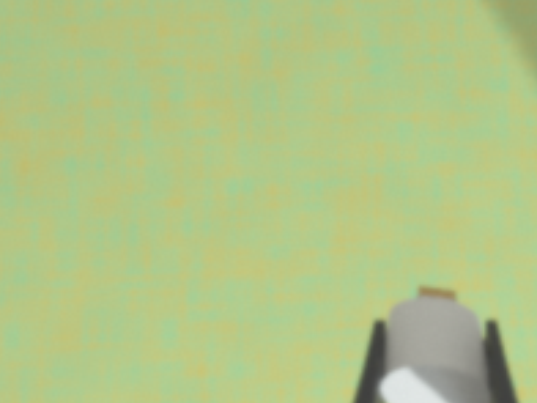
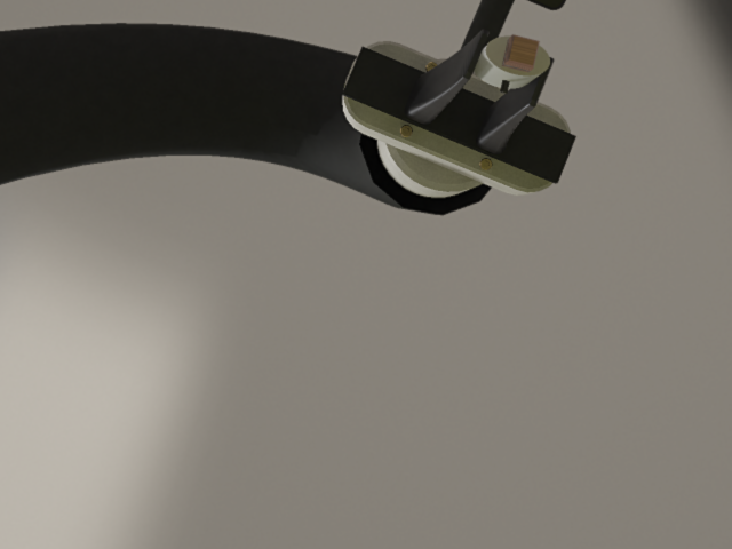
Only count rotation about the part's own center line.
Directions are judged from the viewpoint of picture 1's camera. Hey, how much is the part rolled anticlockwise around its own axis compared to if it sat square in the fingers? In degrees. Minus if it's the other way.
-9.3
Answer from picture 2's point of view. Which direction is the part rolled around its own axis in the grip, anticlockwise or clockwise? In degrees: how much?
Anticlockwise, 9.3°
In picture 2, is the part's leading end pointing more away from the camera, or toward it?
Toward
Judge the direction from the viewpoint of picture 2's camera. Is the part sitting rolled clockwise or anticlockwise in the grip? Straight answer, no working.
Anticlockwise
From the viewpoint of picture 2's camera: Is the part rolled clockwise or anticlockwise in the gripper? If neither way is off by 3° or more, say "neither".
Anticlockwise
